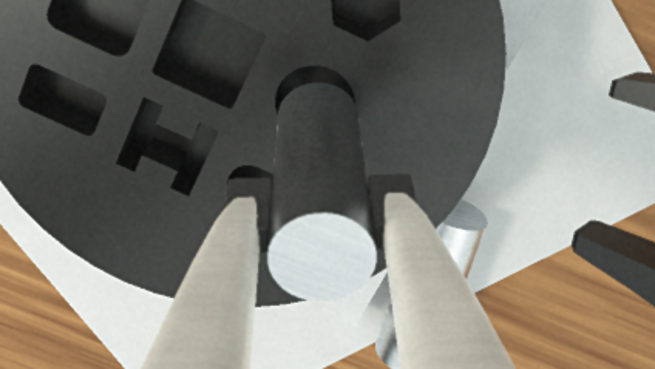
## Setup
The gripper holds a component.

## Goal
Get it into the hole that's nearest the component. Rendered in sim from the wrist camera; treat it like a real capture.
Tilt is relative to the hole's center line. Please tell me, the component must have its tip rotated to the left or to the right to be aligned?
To the right.

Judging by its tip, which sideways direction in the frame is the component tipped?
Left

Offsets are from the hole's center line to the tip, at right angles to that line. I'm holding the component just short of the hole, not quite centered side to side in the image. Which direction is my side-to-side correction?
Leftward.

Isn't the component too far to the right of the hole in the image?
Yes

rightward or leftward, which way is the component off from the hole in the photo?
rightward

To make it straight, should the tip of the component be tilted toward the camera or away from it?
The tip should be tilted 4.4° away from the camera.

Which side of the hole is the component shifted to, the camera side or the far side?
The far side, 2 mm.

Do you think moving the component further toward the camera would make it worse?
No
